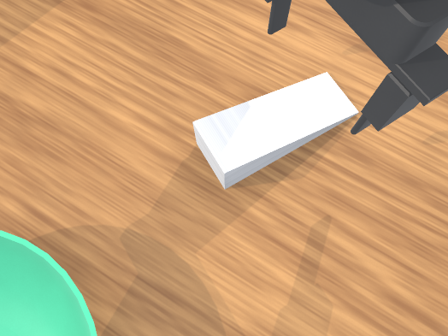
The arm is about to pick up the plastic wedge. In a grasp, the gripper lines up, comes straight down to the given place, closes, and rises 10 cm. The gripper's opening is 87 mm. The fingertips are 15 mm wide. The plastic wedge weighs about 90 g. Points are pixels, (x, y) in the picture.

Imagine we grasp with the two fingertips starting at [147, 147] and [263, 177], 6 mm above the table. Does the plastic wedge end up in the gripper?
No.
